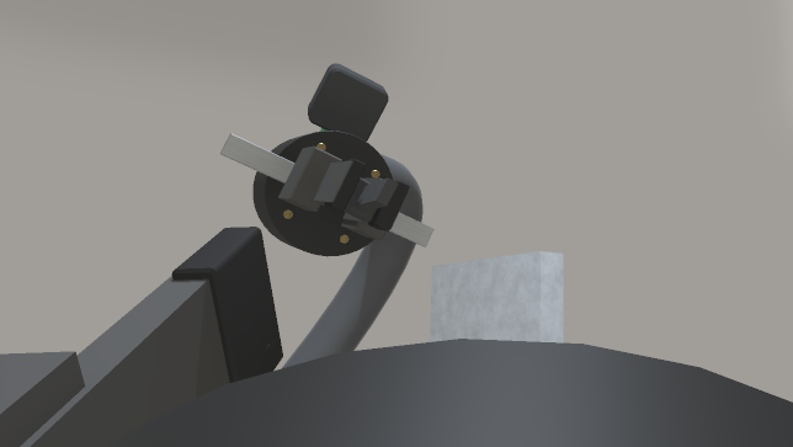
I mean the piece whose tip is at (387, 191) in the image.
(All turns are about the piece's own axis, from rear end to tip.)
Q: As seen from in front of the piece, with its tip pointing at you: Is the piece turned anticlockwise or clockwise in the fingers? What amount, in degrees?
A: Clockwise, 4°
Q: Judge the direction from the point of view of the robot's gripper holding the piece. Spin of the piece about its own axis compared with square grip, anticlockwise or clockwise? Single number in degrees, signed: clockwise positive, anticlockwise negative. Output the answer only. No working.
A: -4
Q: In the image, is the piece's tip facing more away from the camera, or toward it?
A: Toward
